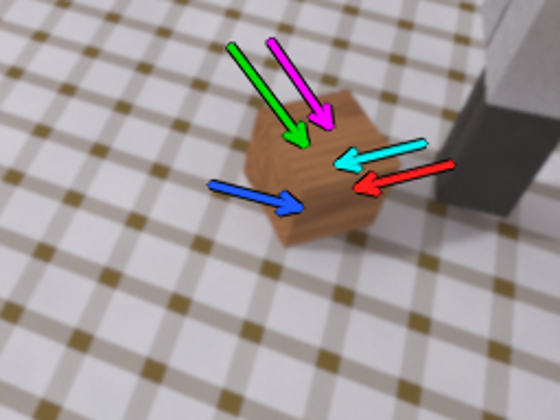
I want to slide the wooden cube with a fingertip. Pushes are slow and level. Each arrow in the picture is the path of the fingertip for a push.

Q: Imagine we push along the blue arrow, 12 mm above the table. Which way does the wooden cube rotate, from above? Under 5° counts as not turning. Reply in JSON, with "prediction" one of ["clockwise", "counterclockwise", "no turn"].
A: {"prediction": "counterclockwise"}
